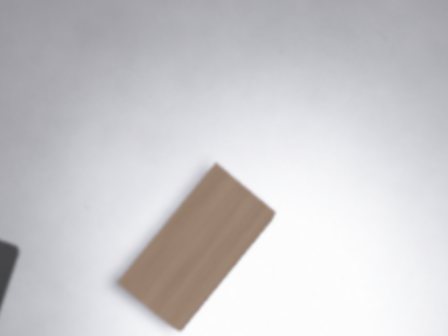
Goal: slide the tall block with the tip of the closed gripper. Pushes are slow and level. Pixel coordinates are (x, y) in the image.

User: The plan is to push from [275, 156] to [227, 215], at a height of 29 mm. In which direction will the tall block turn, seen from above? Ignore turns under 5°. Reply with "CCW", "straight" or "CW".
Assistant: straight
